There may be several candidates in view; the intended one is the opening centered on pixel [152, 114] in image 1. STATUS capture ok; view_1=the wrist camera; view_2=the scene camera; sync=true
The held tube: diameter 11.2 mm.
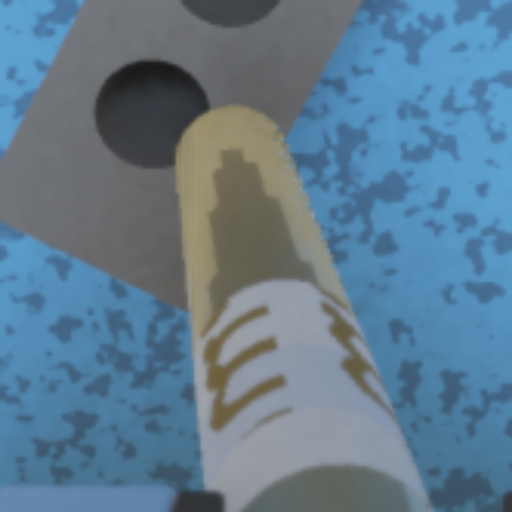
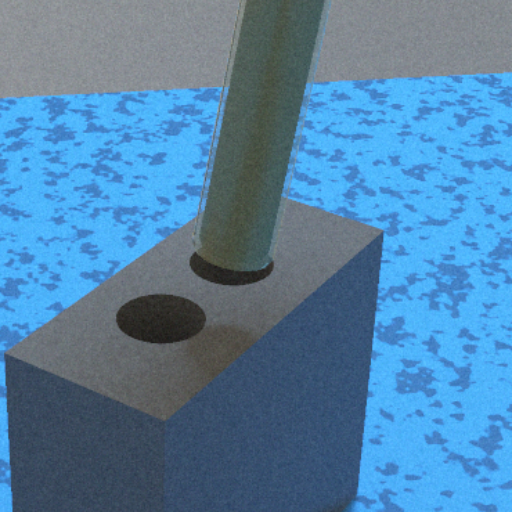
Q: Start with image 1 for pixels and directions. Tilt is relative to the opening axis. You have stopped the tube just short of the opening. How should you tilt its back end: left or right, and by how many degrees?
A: Left, 6°
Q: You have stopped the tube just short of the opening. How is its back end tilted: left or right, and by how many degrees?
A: Right, 6°
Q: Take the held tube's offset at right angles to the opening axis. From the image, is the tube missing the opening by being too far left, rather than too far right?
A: No
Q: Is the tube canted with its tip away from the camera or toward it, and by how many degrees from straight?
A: Tip away from the camera, 9°
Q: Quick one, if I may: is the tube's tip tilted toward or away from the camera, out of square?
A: Away
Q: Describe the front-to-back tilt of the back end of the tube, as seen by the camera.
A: Leaning toward the camera
